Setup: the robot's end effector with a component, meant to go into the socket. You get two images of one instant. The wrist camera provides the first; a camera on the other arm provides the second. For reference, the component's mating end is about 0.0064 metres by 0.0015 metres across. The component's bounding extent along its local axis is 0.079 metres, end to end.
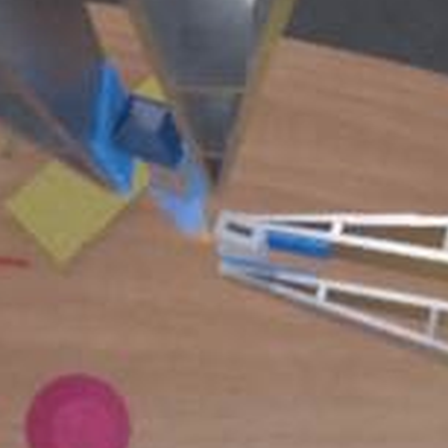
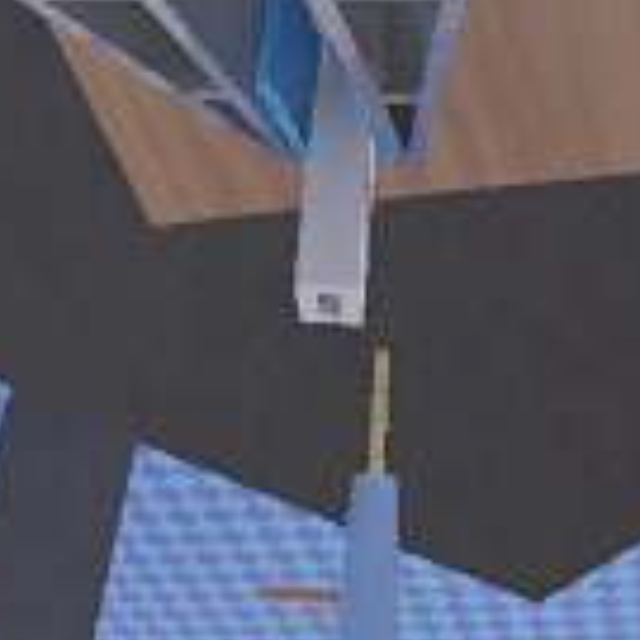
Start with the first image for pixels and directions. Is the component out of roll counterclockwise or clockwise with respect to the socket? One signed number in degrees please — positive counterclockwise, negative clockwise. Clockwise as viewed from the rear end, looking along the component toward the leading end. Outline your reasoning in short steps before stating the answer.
Across its leading end, its midline runs from (184, 232) to (209, 240)
Matched to the socket, that would run from (184, 232) to (209, 240)
So it's rolled about 0°
=> 0

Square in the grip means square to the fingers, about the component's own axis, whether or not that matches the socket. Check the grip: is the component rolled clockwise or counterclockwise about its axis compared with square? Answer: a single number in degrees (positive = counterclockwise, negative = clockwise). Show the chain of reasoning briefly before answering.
Across its leading end, its midline runs from (184, 232) to (209, 240)
Square in the fingers, that would run from (184, 236) to (209, 237)
So it's rolled about 17° clockwise
=> -17

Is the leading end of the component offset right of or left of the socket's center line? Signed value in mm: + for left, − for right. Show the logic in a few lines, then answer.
Leading end at (196, 236), socket at (239, 229)
Gap along the axis ≈ 2.8 mm
Pushed straight in, it lands at (198, 239)
Its miss has a component of 42.3 px left
Scale that way ≈ 4.01 px/mm
Offset = 42.3 / 4.01 = 10.5 mm
=> 10.5
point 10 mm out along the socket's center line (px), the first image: (237, 218)
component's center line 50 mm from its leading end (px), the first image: (170, 172)
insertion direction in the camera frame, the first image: [-0.03, 0.13, 0.99]
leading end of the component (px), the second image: (382, 358)
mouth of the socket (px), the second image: (329, 305)
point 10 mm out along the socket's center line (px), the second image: (322, 396)
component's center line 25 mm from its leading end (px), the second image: (369, 581)
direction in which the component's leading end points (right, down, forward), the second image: [0.03, -0.96, 0.28]
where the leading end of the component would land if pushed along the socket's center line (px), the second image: (384, 334)
